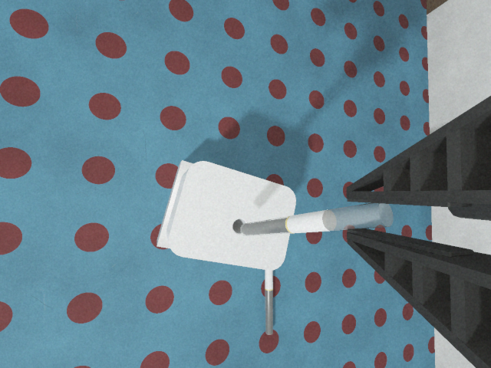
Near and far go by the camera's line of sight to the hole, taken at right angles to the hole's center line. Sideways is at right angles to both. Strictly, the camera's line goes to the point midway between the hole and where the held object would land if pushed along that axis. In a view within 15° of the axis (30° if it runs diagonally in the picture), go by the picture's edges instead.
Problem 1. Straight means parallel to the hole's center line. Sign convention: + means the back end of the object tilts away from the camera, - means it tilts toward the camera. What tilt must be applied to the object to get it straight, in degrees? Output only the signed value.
-6
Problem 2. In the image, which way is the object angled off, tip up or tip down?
Tip down
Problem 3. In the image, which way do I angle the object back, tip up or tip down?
Tip up
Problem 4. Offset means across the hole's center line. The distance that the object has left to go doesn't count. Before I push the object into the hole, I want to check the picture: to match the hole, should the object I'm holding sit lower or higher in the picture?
higher
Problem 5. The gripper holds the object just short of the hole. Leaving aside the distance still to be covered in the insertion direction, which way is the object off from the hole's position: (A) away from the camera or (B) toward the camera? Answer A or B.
B
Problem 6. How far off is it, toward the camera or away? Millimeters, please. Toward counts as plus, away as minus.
+2 mm
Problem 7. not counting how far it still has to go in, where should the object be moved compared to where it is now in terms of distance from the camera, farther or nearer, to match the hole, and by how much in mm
farther, 2 mm
